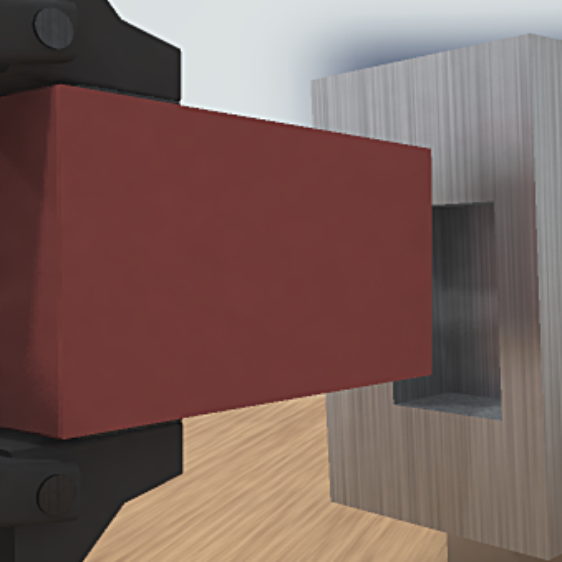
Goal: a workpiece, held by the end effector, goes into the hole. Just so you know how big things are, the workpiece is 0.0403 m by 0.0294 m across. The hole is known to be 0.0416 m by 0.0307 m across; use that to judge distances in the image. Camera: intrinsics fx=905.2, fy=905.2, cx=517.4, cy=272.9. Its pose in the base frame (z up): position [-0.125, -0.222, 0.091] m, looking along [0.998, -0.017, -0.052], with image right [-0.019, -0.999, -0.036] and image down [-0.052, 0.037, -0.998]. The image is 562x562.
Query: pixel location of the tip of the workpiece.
(370, 261)
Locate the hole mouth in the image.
(440, 309)
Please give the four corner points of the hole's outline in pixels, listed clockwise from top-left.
(384, 207), (494, 201), (502, 420), (393, 404)
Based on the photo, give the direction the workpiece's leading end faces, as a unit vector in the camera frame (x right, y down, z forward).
[0.53, -0.01, 0.85]
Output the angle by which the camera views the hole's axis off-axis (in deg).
46°
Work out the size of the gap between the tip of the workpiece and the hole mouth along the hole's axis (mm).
16.1 mm
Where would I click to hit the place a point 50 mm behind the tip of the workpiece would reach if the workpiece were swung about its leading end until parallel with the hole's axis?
(104, 280)
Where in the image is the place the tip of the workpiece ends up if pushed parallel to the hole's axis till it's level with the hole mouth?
(431, 257)
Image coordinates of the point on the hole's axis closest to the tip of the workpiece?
(379, 317)
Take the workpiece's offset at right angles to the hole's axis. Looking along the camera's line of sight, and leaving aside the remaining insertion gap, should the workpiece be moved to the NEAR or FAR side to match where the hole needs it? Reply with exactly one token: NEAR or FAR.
NEAR
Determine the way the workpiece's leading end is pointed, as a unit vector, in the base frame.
[0.84, -0.54, -0.05]
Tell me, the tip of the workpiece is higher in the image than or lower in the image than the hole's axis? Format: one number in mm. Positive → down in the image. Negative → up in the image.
-10.4
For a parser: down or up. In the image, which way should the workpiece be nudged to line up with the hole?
down
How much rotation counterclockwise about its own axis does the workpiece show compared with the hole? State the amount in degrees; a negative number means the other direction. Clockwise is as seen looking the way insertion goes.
0
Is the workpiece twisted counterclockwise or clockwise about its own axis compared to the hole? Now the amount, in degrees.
0°
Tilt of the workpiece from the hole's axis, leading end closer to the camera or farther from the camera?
Farther
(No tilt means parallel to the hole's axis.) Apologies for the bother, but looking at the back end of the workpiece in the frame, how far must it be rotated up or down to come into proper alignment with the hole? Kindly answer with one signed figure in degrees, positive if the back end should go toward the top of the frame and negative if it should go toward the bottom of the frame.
-2°
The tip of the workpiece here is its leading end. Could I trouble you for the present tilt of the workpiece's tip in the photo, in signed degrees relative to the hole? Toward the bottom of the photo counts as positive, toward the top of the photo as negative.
+2°
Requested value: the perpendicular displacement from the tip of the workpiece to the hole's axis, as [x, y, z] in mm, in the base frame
[-1.3, -1.4, -10.3]
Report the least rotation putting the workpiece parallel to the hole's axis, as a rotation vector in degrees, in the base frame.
[-2, -2, -9]
